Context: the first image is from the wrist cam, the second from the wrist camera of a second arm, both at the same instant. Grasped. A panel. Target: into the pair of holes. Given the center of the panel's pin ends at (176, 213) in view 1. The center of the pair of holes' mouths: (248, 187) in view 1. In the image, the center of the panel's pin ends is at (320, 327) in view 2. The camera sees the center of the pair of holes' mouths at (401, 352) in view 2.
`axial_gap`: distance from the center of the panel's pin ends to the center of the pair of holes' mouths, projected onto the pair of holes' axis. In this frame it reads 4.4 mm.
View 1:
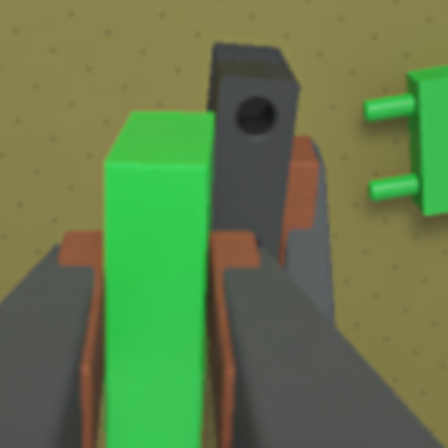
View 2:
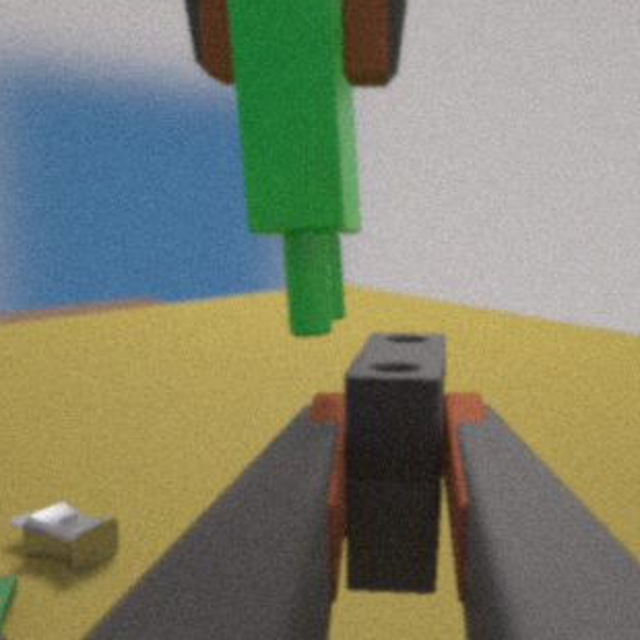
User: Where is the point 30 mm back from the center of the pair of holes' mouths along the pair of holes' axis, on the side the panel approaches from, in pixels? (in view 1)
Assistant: (263, 250)

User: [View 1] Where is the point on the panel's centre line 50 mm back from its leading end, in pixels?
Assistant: (154, 320)

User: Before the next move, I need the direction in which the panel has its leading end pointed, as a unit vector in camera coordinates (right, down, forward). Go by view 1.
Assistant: [0.08, -0.32, 0.95]

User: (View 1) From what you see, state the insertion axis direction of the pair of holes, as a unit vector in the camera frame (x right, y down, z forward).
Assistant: [0.01, -0.38, 0.93]

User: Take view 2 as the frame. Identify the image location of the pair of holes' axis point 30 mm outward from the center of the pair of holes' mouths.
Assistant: (403, 156)

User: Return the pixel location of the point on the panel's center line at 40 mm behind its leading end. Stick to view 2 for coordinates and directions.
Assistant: (300, 53)

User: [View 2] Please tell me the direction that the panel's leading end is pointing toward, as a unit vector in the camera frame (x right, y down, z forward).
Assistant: [0.05, 0.98, 0.20]

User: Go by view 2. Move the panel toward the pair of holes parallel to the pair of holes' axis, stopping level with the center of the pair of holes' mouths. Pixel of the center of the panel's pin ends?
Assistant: (320, 355)

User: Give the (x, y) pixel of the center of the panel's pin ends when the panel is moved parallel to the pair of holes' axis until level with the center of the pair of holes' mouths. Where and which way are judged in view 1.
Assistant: (175, 204)

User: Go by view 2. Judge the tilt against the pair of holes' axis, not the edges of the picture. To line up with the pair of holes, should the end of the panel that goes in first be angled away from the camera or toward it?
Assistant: away

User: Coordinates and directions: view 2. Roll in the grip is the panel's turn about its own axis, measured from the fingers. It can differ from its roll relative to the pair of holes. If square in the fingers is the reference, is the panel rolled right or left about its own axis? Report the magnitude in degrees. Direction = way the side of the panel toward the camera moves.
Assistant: 0°

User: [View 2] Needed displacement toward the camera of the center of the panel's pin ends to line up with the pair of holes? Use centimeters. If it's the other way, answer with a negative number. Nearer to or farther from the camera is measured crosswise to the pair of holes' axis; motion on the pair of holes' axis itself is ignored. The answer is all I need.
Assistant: -0.27

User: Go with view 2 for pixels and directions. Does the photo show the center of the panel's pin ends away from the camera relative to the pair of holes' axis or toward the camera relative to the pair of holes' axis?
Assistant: Toward

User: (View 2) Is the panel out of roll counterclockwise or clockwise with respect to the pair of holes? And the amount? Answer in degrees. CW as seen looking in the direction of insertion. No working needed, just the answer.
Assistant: Counterclockwise, 4°

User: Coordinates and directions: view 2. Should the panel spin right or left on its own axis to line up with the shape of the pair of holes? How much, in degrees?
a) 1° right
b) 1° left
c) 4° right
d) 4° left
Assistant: d

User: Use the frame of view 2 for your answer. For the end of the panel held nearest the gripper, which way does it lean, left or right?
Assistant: left

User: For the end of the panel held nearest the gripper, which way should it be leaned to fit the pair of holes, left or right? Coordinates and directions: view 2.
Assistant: right

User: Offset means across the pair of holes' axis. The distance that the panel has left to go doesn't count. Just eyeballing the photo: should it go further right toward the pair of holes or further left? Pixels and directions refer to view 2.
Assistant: It should go further right.

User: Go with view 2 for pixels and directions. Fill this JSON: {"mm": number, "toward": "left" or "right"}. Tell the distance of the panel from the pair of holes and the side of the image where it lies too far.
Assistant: {"mm": 12.8, "toward": "left"}

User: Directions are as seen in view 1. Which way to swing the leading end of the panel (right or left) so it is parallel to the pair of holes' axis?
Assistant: Left

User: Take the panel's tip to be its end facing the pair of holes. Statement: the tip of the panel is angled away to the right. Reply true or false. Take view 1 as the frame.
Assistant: true
